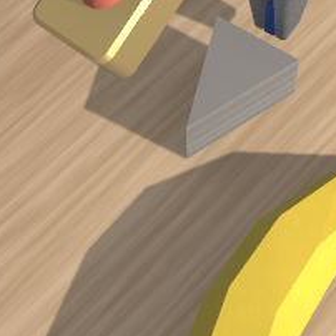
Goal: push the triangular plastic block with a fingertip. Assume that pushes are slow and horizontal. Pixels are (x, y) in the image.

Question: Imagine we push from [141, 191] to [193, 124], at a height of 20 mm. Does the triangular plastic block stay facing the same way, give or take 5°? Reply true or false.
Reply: true

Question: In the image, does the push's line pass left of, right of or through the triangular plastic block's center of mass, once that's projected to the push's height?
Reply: Through it

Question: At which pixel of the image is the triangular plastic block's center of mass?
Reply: [233, 82]

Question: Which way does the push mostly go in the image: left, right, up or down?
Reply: up
